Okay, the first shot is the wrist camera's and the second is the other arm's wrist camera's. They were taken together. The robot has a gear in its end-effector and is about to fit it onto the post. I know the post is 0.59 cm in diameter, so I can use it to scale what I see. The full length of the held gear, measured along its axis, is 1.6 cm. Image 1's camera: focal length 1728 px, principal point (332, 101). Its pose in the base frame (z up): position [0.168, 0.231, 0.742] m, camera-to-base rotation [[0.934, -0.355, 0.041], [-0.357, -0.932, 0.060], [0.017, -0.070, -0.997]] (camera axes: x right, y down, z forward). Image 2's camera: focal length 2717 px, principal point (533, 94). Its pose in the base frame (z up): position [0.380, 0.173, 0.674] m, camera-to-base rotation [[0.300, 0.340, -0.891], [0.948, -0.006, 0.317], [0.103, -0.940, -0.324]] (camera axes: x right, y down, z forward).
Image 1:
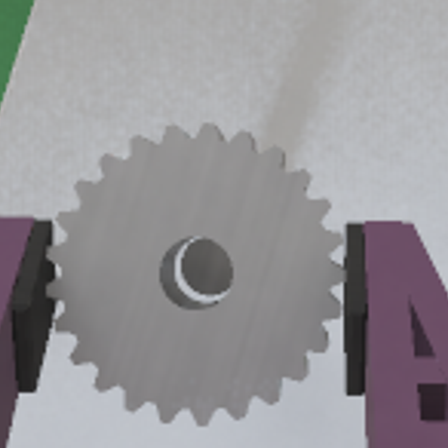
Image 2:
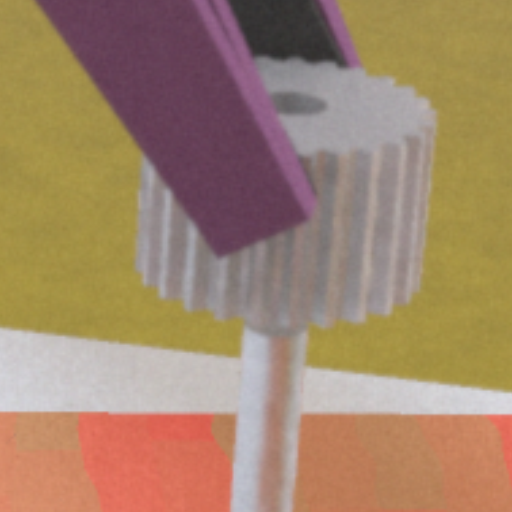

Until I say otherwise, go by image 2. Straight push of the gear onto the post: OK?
Yes. It's lined up and straight, so push it straight on.
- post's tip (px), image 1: (210, 265)
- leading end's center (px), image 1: (207, 268)
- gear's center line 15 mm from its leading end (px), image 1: (197, 273)
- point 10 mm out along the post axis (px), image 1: (204, 268)
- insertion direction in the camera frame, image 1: [-0.02, 0.07, 1.00]
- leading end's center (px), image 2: (278, 269)
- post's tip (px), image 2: (276, 324)
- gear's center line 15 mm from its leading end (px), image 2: (290, 115)
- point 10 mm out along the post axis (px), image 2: (284, 223)
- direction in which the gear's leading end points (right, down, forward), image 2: [-0.10, 0.94, 0.32]
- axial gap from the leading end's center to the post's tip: 5.4 mm
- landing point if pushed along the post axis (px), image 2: (274, 324)
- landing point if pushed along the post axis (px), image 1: (210, 267)
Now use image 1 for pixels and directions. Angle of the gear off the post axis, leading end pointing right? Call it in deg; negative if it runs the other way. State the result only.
0
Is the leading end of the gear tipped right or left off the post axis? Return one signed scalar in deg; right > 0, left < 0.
0
